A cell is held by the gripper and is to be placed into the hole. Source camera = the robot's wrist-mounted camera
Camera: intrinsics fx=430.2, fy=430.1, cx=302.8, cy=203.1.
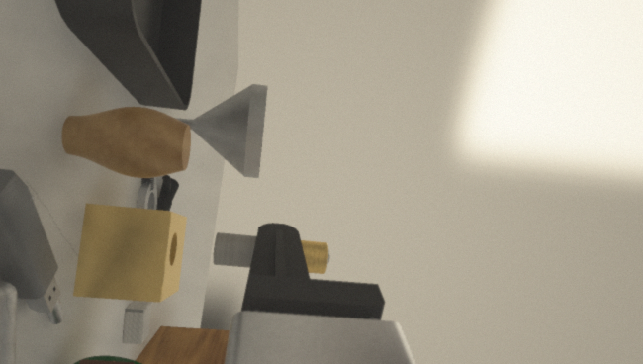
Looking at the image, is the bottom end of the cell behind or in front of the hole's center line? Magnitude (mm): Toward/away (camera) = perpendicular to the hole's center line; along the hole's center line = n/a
Unclear from this view: probably between 15.0 mm in front and 4.0 mm in front. I'd look again from closer, or from another side.
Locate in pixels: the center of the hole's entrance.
(173, 249)
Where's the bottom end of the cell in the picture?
(215, 248)
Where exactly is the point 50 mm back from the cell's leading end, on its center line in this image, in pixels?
(326, 258)
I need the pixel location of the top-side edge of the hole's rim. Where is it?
(175, 232)
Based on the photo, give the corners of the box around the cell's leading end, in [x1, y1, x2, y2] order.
[212, 232, 217, 264]
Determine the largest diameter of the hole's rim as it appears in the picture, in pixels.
33 px
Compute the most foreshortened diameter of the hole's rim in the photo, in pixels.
6 px
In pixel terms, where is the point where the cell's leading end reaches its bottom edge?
(213, 264)
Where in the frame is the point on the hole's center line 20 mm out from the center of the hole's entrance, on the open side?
(216, 252)
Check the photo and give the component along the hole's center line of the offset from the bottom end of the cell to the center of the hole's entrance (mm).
20.0 mm
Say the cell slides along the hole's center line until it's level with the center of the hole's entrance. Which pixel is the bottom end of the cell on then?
(169, 244)
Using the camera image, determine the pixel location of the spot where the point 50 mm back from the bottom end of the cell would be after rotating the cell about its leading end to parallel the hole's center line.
(326, 257)
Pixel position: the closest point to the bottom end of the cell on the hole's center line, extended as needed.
(216, 252)
